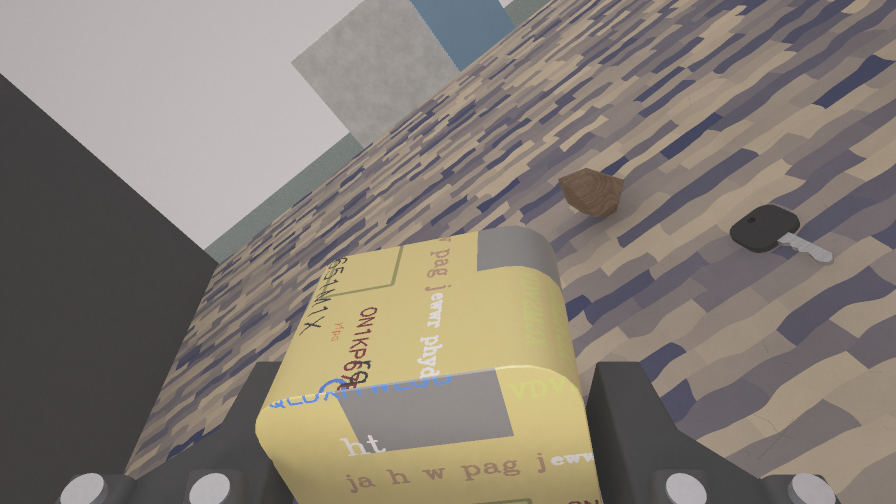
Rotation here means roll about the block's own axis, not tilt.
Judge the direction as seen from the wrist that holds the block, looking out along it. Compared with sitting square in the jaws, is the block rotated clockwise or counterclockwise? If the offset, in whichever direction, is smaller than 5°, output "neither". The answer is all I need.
Counterclockwise
